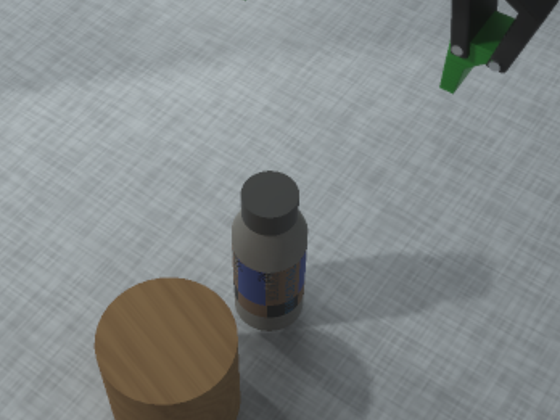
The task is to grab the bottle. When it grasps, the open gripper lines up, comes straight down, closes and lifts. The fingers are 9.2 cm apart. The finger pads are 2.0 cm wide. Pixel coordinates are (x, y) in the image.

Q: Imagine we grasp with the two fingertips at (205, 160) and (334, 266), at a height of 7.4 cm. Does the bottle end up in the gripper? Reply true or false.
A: true
